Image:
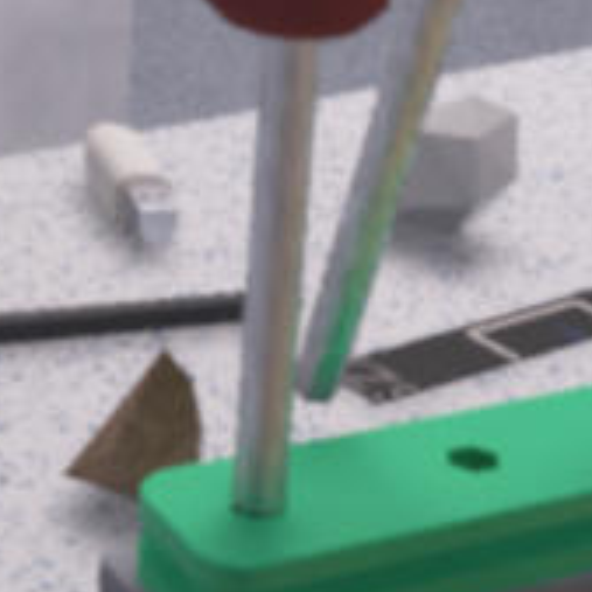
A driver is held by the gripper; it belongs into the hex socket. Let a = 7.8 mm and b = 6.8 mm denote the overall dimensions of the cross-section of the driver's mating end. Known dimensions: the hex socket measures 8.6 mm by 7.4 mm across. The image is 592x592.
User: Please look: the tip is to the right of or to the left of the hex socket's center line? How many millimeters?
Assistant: Left, 25 mm
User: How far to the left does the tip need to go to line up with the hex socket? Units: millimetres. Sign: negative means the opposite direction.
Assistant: -25
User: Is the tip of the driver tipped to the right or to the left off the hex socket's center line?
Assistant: Left
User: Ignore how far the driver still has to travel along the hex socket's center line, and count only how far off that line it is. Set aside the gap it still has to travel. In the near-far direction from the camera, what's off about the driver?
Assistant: It's too far from the camera.
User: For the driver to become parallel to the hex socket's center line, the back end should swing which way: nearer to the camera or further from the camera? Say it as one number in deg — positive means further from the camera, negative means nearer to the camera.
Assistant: +11
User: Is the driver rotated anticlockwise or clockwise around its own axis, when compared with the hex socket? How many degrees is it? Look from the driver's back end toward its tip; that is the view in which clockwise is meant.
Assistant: Can't tell exactly from this view: somewhere between 28° clockwise and 5° anticlockwise. A closer look or another angle would help.
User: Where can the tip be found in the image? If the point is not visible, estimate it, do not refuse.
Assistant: [314, 391]
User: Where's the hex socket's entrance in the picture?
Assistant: [473, 458]
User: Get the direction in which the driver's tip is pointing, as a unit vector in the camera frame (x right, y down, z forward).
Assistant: [-0.25, 0.81, 0.54]
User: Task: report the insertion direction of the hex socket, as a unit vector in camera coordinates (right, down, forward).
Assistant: [-0.08, 0.93, 0.37]
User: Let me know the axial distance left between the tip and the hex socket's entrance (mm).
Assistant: 1 mm
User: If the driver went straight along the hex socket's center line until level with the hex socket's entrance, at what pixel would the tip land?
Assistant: [313, 397]
